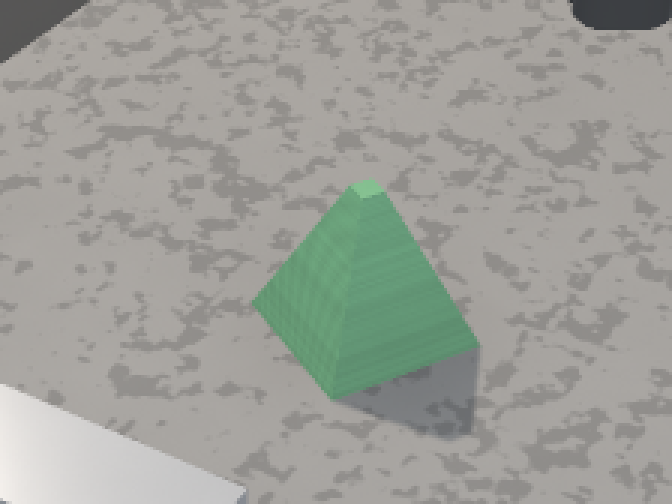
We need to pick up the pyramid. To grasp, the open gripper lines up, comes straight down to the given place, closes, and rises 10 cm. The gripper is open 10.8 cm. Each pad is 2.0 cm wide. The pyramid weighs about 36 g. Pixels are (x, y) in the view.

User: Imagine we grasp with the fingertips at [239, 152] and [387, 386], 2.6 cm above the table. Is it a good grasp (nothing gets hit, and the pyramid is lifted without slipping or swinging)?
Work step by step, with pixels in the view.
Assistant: Way in: clear.
The fingers overlap it by 1.6 cm from their tips.
Width at the pads: 2.4 cm
Once gripped, the pads press on it about 25° from head-on.
Weight: about 36 g
Center of mass: [364, 286], 0.9 cm horizontally from the middle of where it's gripped
The pads can hold that.
Answer: Yes
